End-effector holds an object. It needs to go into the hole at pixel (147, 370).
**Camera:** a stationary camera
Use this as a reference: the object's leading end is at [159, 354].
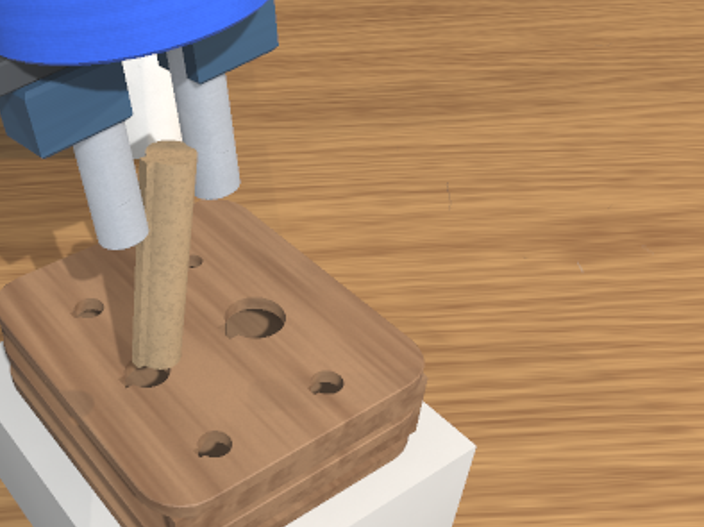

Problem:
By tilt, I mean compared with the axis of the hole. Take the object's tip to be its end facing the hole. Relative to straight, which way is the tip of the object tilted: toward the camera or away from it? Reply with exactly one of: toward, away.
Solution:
toward
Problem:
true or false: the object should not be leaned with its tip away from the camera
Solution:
false
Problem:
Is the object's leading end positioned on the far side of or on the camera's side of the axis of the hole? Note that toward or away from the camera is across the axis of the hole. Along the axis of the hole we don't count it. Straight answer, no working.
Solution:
Camera's side
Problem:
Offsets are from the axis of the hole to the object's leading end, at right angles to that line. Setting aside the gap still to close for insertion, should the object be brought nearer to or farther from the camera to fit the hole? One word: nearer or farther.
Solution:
farther
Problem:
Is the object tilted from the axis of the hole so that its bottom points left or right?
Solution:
Left
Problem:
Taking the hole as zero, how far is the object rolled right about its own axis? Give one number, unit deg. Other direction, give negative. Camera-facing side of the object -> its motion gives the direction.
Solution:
2
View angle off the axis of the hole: 45°
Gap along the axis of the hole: 17.6 mm
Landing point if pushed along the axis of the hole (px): [162, 399]
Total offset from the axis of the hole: 12.2 mm
